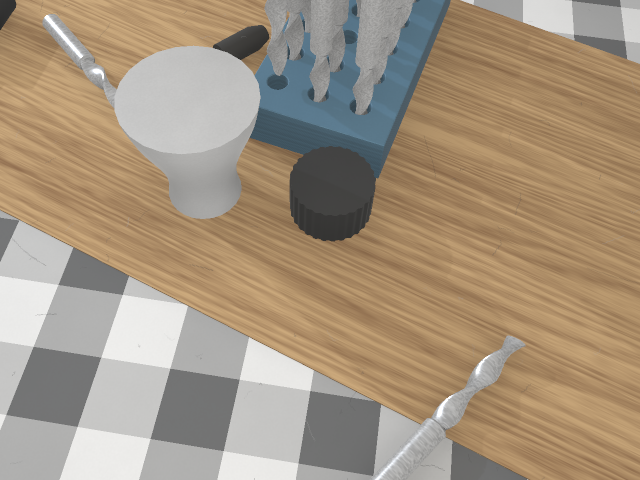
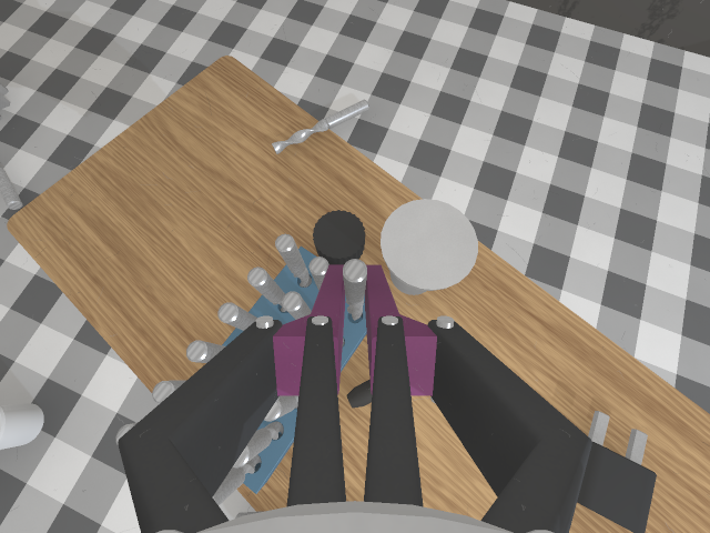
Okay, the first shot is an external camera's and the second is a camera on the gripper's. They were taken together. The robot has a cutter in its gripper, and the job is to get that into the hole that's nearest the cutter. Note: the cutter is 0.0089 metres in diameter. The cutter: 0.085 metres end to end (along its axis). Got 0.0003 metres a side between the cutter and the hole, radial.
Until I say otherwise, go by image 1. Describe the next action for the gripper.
It's lined up and straight, so slide it straight in.
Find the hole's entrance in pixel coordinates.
[277, 81]
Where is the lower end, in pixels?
[277, 68]
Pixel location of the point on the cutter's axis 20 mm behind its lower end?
[276, 33]
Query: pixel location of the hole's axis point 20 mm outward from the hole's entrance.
[276, 47]
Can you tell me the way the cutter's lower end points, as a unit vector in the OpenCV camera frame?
[-0.03, 0.52, 0.85]
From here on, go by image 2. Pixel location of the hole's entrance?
[355, 315]
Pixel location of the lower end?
[355, 312]
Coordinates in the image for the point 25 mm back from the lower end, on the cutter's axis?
[355, 304]
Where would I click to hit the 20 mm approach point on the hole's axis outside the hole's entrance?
[355, 308]
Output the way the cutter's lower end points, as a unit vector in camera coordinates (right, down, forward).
[0.00, 0.31, 0.95]
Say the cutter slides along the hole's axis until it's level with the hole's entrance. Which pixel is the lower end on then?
[355, 315]
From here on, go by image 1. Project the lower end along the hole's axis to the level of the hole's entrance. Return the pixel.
[278, 81]
